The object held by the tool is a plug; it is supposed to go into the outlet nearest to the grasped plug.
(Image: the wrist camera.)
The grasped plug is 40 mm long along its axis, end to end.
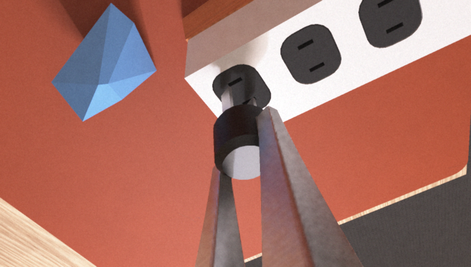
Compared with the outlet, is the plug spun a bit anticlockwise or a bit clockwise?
anticlockwise

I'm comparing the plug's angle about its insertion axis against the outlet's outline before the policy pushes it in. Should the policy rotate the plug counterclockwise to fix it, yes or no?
No.

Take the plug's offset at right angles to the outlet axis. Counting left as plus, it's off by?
2 mm

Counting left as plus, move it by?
-2 mm

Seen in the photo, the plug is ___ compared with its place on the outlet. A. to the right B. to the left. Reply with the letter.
B

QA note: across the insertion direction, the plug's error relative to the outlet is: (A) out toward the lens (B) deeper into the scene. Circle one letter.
B
